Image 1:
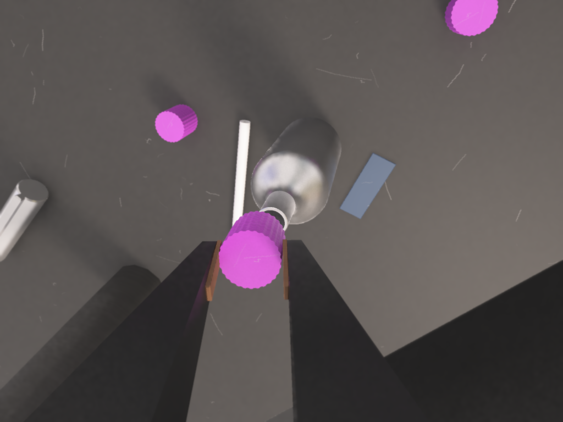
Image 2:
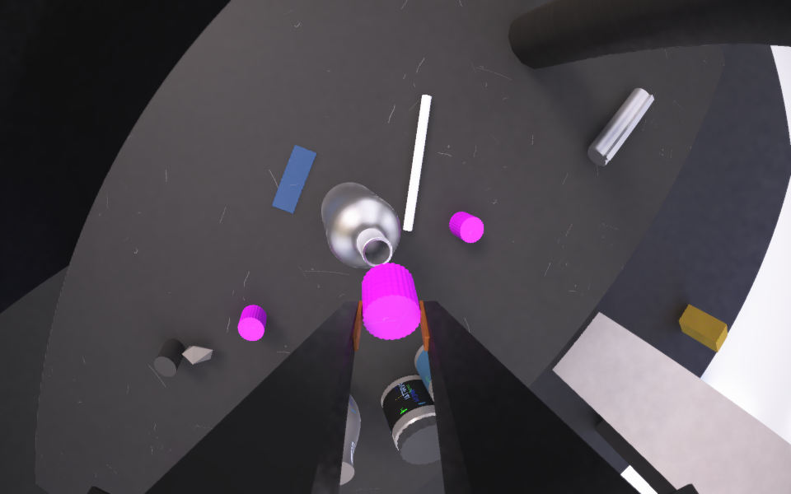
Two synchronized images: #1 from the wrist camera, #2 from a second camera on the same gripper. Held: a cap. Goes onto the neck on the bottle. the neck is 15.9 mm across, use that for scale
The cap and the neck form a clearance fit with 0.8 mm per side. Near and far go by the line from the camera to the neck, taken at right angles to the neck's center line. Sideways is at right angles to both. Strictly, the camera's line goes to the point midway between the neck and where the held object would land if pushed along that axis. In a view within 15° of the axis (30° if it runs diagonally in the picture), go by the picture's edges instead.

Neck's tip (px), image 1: [271, 221]
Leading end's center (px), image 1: [258, 237]
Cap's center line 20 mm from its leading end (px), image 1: [251, 256]
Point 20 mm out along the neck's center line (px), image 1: [260, 243]
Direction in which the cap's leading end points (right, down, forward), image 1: [0.07, -0.29, 0.95]
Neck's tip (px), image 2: [377, 252]
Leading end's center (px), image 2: [387, 284]
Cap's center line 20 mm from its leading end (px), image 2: [391, 313]
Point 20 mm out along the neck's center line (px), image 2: [386, 265]
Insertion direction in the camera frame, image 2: [-0.25, -0.29, 0.92]
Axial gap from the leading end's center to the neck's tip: 26 mm
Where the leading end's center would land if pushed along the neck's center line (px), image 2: [376, 265]
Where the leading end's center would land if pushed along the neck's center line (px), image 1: [273, 209]
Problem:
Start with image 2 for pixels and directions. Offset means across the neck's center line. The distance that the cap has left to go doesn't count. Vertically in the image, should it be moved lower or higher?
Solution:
Higher
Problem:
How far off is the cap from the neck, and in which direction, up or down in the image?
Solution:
7 mm down
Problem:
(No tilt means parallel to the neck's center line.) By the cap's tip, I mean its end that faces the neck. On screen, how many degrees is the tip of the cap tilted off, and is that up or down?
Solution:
11°, up
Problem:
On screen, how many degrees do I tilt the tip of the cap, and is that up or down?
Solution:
11°, down
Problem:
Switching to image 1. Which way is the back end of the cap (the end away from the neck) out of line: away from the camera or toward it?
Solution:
Toward it
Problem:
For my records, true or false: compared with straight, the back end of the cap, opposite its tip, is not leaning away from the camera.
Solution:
True
